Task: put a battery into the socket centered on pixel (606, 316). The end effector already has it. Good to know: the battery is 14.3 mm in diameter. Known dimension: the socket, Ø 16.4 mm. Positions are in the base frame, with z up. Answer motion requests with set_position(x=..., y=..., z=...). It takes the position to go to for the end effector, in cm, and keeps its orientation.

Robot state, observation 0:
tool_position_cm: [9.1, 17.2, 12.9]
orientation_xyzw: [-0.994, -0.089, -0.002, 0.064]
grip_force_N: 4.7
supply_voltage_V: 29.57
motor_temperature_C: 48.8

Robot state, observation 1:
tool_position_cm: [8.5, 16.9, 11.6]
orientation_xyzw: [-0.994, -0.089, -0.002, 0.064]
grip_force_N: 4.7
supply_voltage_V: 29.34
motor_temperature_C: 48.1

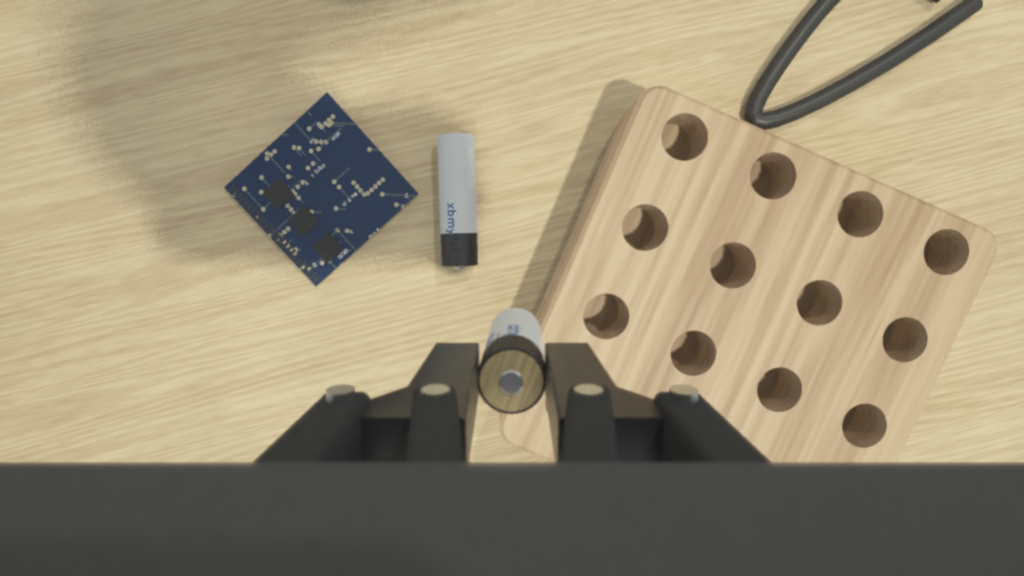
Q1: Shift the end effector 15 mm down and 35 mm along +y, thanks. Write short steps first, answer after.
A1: Now at [8.5, 16.9, 11.6]
Move by [0.0, 3.5, -1.5]
x: 8.5 + 0.0 = 8.5
y: 16.9 + 3.5 = 20.4
z: 11.6 - 1.5 = 10.1
Final answer: set_position(x=8.5, y=20.4, z=10.1)
